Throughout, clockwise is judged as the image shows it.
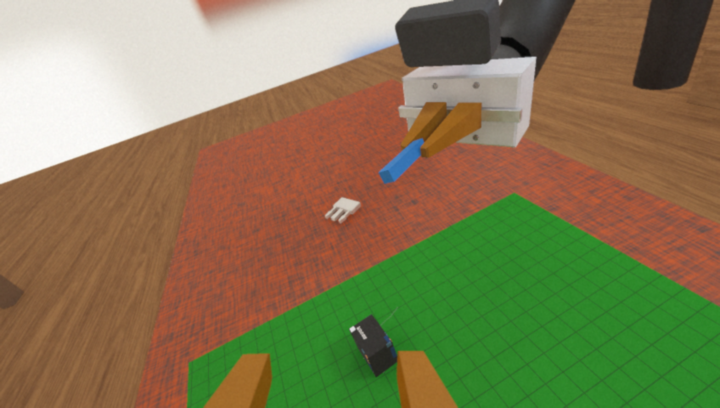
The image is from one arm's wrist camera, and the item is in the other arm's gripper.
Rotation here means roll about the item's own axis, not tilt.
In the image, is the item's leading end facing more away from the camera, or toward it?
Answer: toward
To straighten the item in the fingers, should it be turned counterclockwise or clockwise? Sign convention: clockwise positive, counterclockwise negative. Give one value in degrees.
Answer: 21
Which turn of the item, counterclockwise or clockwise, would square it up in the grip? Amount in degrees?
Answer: clockwise, 21°
